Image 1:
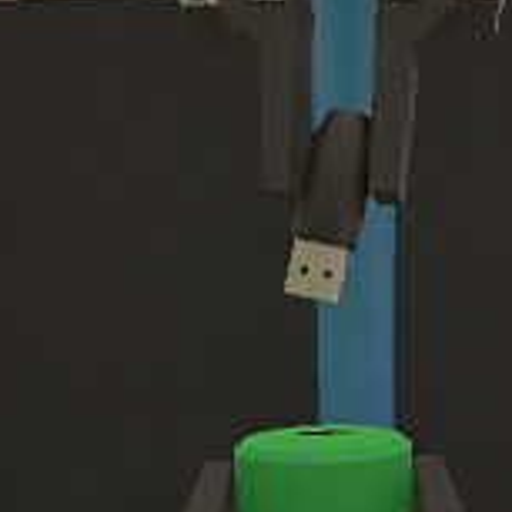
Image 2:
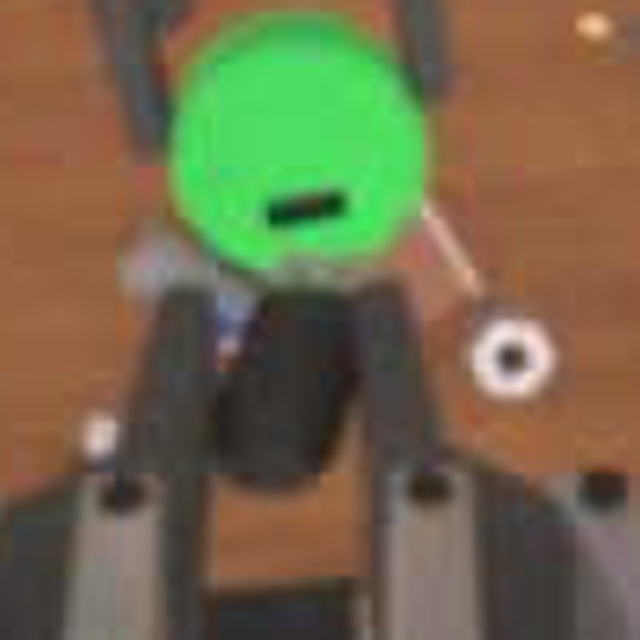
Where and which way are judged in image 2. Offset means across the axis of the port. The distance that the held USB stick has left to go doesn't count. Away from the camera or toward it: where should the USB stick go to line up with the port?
Away from it
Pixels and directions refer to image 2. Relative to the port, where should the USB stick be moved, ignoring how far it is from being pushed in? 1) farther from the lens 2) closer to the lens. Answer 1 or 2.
1
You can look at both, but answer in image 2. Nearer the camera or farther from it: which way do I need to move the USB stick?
Farther from it.
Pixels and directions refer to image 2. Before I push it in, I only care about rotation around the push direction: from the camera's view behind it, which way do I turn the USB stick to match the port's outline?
Counterclockwise
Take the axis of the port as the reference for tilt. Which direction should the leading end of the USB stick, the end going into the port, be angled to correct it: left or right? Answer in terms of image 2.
left
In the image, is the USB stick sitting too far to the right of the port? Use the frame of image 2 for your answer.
Yes
